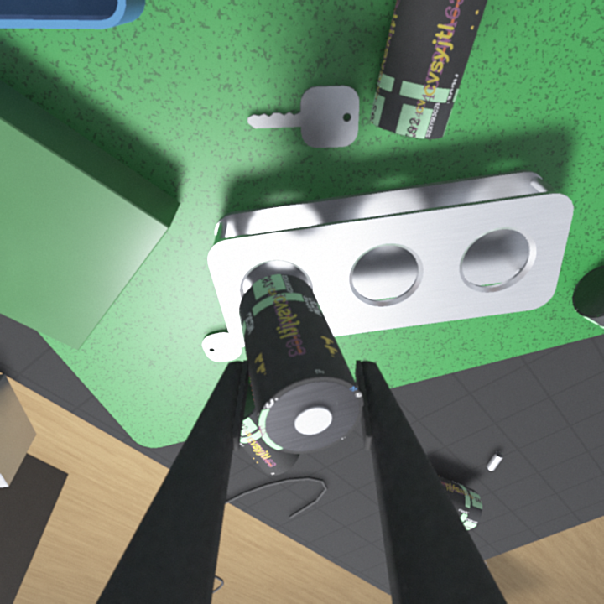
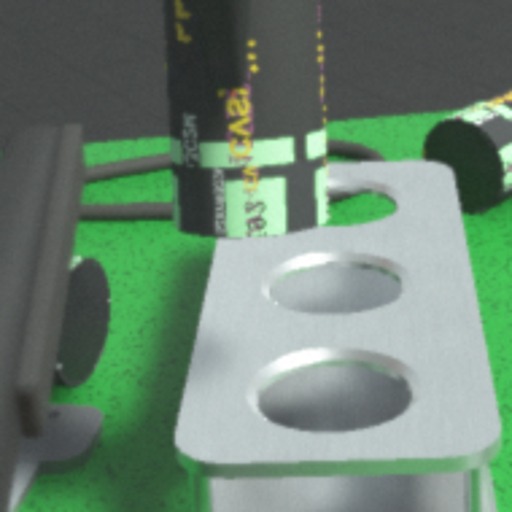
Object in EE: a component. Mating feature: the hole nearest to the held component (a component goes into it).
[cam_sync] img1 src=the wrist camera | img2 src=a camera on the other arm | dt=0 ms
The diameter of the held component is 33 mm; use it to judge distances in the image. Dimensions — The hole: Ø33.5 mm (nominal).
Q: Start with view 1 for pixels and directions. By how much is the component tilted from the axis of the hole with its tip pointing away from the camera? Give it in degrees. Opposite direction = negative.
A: +3

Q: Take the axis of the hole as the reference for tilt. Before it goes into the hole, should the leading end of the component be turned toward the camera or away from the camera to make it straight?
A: toward

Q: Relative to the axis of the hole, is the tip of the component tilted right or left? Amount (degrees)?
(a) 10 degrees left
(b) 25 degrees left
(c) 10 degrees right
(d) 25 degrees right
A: a

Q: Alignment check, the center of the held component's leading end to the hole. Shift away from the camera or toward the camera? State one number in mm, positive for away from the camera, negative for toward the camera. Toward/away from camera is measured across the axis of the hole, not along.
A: +16.4

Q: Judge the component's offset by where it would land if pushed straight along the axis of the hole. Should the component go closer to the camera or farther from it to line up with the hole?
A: Farther

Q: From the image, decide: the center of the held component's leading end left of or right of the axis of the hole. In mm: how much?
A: 0.6 mm right

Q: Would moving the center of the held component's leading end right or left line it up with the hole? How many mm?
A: 0.6 mm left
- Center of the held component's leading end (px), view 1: (277, 308)
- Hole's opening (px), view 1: (276, 291)
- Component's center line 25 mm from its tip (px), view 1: (289, 345)
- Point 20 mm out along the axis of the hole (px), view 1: (276, 315)
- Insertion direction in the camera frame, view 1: [-0.05, -0.58, 0.81]
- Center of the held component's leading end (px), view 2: (251, 222)
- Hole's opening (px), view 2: (333, 388)
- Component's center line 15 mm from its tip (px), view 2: (248, 152)
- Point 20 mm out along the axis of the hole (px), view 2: (330, 300)
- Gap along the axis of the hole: 36.4 mm
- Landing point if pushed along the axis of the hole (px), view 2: (260, 382)
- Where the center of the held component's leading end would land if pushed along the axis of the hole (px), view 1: (278, 263)

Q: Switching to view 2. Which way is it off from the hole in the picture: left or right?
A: Left

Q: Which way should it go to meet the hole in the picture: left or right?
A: Right
